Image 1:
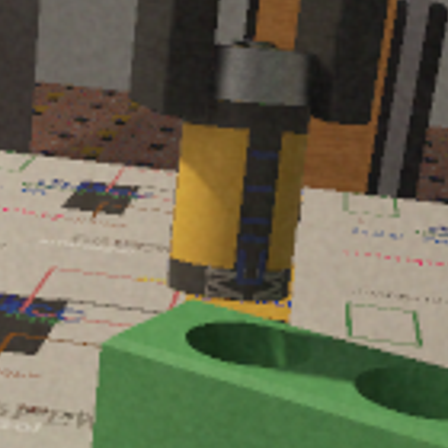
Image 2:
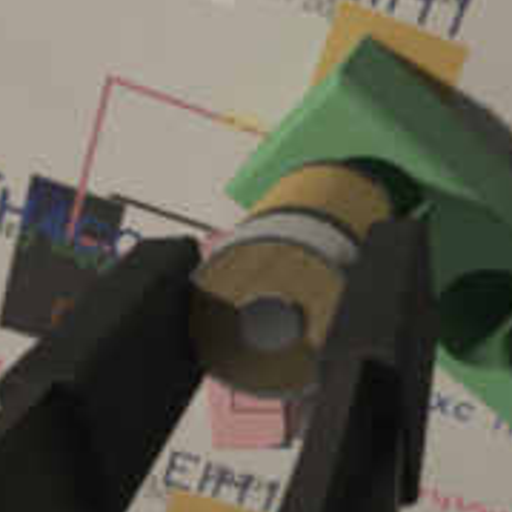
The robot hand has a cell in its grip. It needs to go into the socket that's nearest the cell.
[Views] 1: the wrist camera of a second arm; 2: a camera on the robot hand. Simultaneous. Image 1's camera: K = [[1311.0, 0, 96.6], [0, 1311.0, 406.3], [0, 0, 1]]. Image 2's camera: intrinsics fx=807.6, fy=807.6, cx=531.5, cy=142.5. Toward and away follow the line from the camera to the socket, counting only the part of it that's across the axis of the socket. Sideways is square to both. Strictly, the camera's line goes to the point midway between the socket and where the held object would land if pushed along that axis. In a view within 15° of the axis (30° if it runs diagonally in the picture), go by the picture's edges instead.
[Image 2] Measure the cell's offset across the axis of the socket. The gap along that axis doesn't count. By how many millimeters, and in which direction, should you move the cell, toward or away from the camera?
1.1 mm away from the camera
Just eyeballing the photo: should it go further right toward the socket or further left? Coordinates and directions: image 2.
It should go further right.
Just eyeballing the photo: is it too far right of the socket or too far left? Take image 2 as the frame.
It's too far left.
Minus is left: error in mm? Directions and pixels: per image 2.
-6.2 mm
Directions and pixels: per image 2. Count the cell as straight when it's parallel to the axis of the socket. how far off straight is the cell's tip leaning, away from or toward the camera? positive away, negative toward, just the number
+9°
